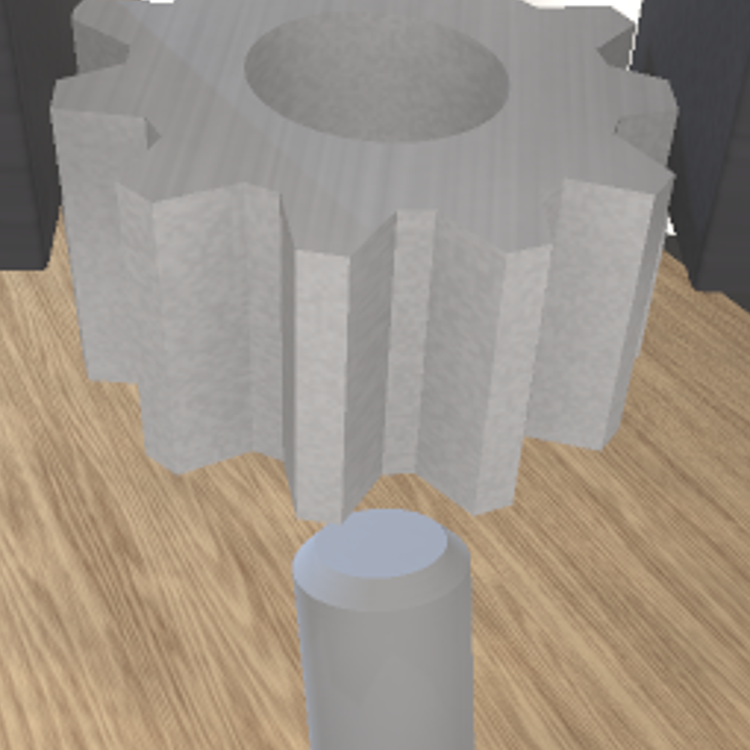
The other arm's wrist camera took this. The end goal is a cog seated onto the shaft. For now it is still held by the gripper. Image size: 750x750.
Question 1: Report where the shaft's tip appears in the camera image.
(380, 541)

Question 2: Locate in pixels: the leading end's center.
(367, 330)

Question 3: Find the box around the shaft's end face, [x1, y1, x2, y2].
[313, 508, 447, 577]

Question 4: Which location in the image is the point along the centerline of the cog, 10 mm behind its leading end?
(375, 147)

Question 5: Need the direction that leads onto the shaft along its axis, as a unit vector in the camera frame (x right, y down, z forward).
[0.00, 0.84, 0.54]

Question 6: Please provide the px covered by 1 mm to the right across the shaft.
17.2

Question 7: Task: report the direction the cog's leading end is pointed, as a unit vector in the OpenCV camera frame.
[-0.11, 0.68, 0.73]

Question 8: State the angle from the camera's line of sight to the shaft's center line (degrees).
58 degrees

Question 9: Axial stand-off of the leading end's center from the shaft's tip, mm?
15.6 mm

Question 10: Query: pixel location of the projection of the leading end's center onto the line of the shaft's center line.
(365, 288)

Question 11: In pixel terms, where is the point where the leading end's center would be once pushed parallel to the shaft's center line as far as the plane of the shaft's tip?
(383, 594)

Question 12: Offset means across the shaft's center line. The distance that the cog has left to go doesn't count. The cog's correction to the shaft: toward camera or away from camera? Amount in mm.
Away from camera, 5.6 mm.

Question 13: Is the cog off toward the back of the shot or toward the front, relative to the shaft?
Toward the front

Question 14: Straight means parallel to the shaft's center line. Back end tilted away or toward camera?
toward

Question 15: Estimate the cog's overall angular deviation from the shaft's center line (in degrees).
15 degrees
